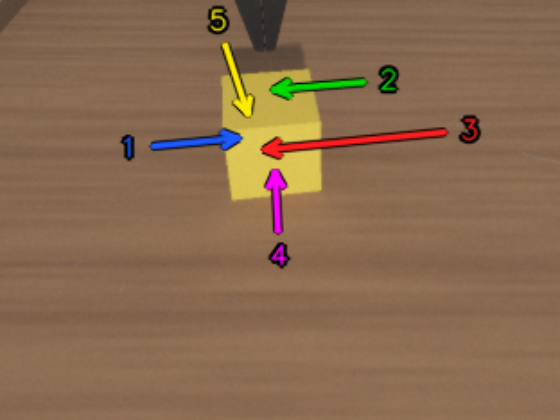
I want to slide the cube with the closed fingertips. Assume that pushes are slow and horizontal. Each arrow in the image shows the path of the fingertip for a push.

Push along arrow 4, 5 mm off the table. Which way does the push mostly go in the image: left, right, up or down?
up

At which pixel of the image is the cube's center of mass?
[271, 133]

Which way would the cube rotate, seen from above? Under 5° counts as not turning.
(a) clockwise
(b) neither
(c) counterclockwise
b
